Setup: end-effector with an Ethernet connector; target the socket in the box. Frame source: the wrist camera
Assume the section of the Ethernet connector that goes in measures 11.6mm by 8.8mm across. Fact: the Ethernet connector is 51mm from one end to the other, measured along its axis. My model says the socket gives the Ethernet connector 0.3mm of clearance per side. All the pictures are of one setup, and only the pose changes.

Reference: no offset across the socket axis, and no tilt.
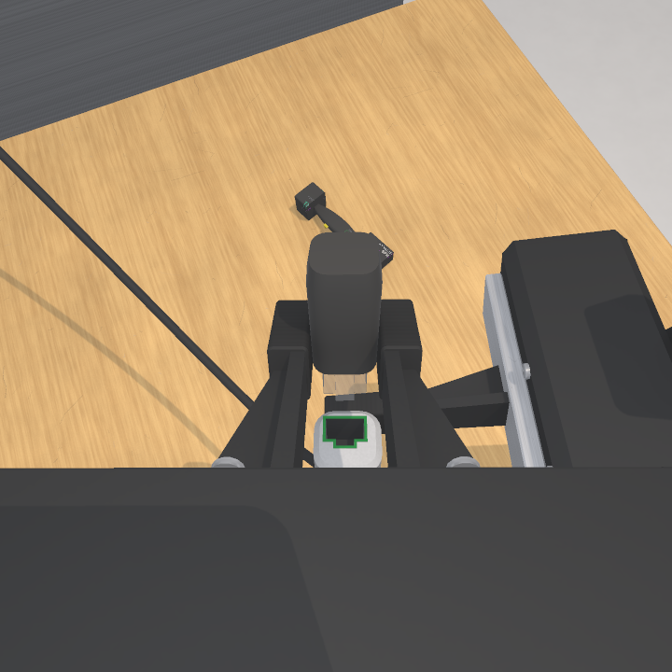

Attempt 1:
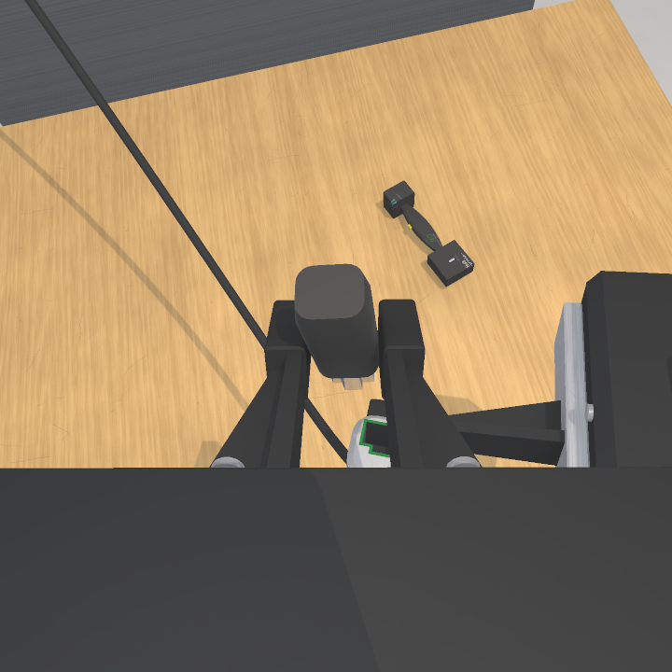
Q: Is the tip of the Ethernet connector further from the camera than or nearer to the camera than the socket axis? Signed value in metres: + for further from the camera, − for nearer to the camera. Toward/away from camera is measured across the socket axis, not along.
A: 0.0086

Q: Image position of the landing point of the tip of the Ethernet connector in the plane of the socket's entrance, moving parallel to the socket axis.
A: (353, 408)

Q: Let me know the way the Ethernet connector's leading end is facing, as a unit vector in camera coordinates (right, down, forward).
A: [0.13, 0.37, 0.92]

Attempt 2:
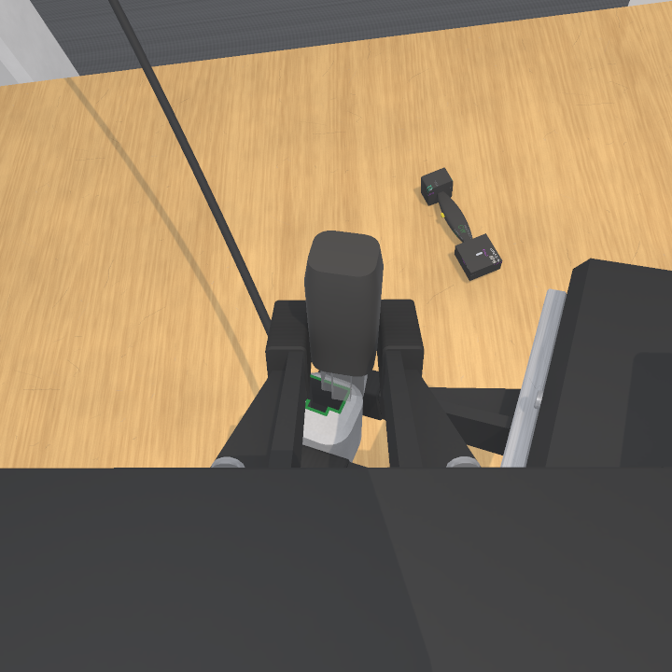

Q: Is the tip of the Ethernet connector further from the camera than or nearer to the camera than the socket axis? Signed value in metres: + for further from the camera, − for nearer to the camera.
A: -0.0027

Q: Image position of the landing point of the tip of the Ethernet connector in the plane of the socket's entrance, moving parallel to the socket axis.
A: (344, 400)

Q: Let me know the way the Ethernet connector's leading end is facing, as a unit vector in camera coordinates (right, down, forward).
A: [0.02, 0.59, 0.80]

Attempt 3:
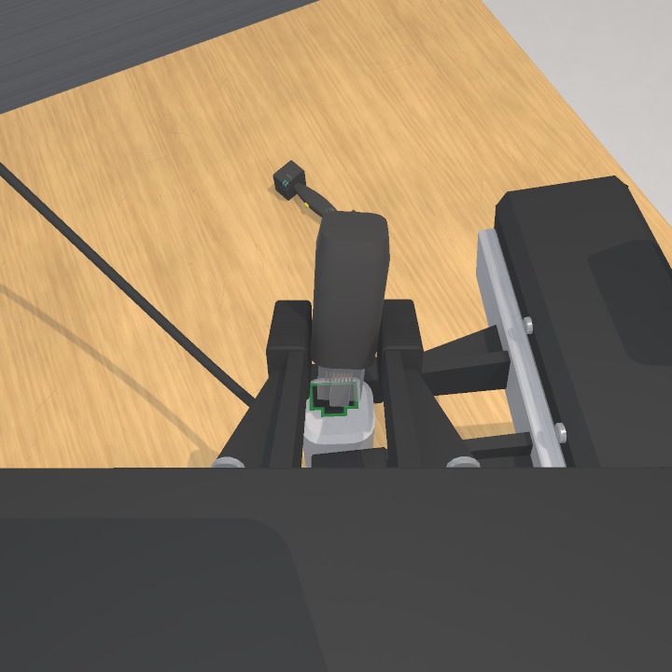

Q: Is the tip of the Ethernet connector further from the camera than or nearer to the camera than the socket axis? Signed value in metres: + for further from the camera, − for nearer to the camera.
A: -0.0044

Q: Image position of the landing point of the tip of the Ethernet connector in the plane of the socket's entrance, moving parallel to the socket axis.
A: (339, 409)

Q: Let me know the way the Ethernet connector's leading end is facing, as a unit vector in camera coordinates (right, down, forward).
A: [-0.06, 0.75, 0.65]

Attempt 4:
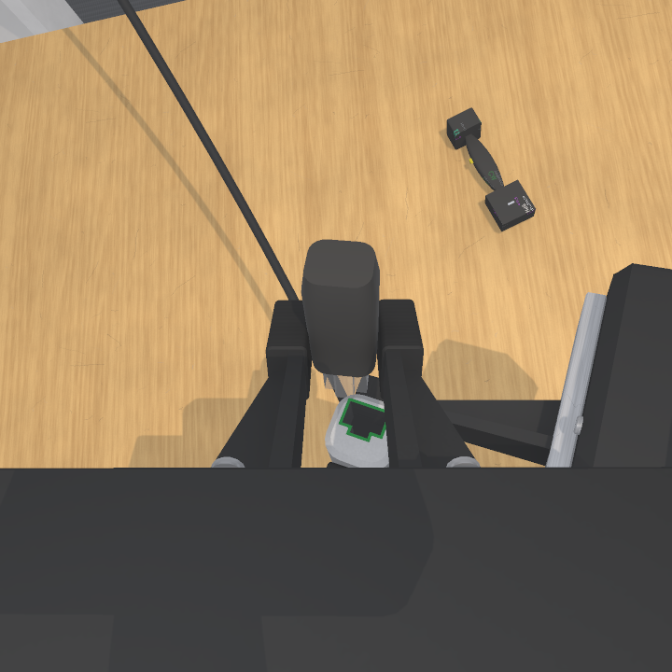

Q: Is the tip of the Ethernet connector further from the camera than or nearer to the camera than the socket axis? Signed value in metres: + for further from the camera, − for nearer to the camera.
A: 0.0057

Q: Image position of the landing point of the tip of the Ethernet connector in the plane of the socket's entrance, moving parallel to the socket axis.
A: (351, 402)

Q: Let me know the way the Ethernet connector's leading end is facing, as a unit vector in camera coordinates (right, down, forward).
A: [0.05, 0.53, 0.84]

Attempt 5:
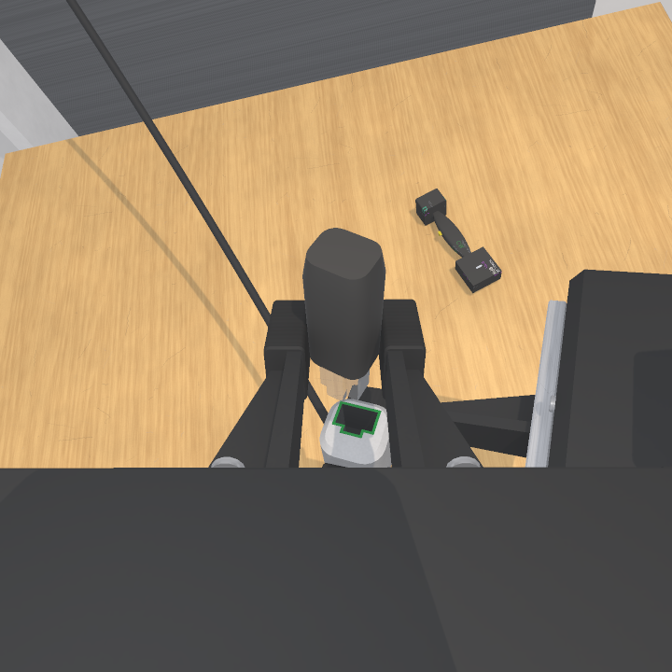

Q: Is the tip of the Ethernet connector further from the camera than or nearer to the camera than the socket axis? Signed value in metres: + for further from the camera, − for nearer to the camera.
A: -0.0050

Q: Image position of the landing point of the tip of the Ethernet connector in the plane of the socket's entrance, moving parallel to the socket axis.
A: (351, 432)

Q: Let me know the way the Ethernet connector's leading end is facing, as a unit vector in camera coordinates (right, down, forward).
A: [0.02, 0.59, 0.80]

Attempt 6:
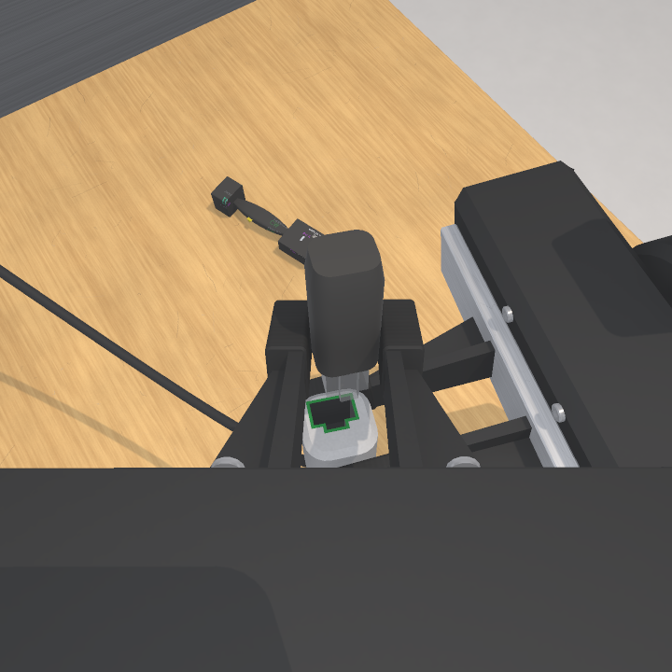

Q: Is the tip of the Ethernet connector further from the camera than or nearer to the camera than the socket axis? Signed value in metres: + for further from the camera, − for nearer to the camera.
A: 0.0025

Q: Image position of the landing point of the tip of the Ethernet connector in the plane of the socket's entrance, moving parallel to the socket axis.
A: (344, 402)

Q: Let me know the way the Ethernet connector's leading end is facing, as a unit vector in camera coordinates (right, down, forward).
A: [0.02, 0.59, 0.80]

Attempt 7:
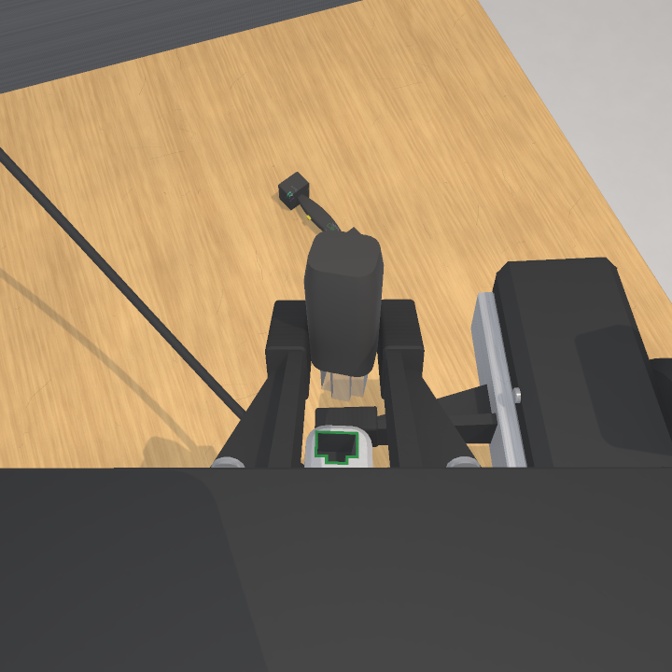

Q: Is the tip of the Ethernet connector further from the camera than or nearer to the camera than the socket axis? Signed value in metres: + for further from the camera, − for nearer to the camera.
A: 0.0048

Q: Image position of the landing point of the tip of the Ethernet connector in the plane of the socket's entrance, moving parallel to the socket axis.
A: (336, 430)

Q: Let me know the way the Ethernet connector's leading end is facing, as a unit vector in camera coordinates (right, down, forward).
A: [0.02, 0.59, 0.80]
